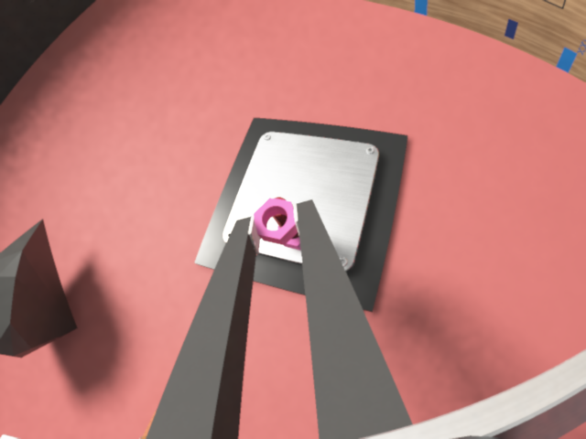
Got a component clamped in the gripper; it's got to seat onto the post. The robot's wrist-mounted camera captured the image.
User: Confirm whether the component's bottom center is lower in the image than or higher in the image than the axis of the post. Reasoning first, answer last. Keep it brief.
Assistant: Bottom at x=279, y=225, post at x=277, y=206
Gap along the axis ≈ 7.5 mm
Pushed straight on, it lands at x=283, y=231
Its miss has a component of 26.5 px down in the image
Scale that way ≈ 2.09 px/mm
Offset = 26.5 / 2.09 = 12.7 mm
So: Lower
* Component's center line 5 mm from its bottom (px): x=276, y=221
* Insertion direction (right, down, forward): [0.23, 0.38, 0.90]
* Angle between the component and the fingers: 49°
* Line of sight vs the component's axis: 25°
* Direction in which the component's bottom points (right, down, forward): [0.18, 0.38, 0.91]
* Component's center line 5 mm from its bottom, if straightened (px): x=276, y=221
